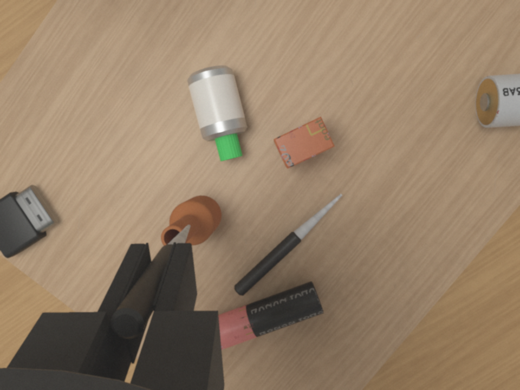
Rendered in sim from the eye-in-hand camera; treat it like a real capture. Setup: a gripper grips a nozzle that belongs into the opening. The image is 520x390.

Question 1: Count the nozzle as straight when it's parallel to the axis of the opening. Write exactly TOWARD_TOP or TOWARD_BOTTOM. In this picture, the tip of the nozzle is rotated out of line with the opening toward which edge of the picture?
TOWARD_TOP
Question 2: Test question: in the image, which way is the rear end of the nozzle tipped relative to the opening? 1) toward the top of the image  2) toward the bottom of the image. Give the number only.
2
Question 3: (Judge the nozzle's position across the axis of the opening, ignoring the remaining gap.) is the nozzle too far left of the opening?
no
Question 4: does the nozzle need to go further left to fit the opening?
yes
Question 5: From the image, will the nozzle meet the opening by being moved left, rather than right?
Yes
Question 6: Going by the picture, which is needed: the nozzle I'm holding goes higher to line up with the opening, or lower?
lower
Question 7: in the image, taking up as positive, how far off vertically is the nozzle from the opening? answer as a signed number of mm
+5.1 mm
